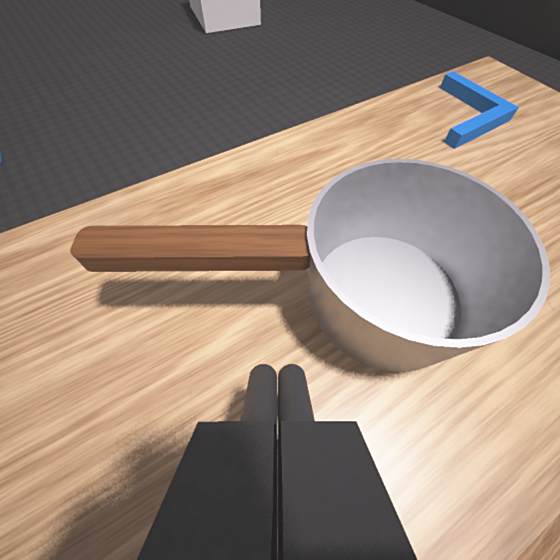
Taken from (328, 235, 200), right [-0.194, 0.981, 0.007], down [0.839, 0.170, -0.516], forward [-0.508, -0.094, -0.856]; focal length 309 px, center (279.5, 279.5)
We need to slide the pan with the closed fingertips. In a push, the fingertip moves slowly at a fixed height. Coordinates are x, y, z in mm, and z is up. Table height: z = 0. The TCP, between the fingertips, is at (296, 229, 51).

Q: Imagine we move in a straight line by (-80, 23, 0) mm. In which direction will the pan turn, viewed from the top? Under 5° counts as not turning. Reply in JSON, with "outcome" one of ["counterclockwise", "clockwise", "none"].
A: {"outcome": "clockwise"}

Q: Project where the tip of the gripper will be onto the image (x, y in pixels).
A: (342, 254)

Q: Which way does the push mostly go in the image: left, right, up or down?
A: up

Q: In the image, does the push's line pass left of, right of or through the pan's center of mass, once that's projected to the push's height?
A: Left of it
